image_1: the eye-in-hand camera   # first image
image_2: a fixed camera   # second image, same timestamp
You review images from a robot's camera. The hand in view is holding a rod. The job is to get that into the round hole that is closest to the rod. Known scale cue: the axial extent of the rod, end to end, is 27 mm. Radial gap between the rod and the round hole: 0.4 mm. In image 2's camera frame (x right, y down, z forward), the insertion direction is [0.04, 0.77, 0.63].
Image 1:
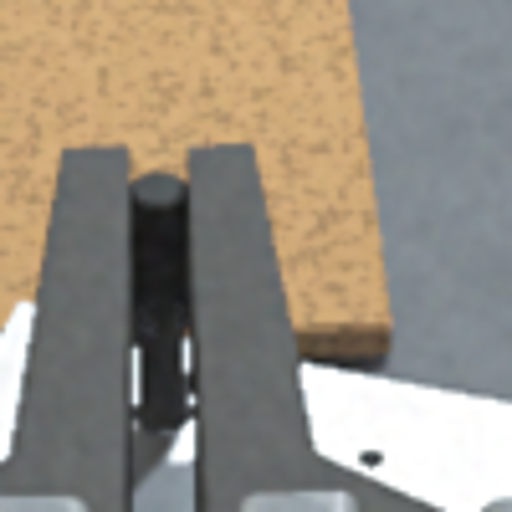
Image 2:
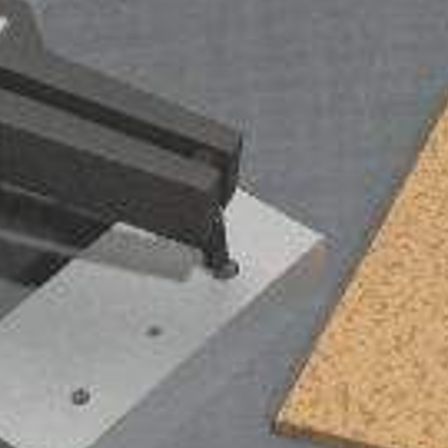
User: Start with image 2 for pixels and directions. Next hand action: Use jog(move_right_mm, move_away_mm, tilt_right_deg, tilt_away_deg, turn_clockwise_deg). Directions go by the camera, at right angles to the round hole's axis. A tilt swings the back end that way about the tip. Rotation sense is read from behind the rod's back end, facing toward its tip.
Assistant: jog(1.3, -0.7, -1, 0, 0)
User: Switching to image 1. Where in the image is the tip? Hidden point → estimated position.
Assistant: (162, 414)
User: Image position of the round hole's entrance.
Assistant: (161, 412)
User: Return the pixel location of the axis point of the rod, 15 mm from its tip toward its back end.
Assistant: (160, 293)
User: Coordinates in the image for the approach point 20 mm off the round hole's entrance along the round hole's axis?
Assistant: (159, 251)
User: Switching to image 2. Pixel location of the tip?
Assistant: (216, 262)
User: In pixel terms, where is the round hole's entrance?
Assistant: (225, 269)
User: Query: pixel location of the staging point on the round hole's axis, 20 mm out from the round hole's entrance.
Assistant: (213, 191)
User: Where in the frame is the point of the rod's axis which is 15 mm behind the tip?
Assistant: (209, 204)
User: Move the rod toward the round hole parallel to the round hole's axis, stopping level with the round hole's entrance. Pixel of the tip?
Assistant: (217, 267)
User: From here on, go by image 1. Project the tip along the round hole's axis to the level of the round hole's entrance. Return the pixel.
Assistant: (162, 424)
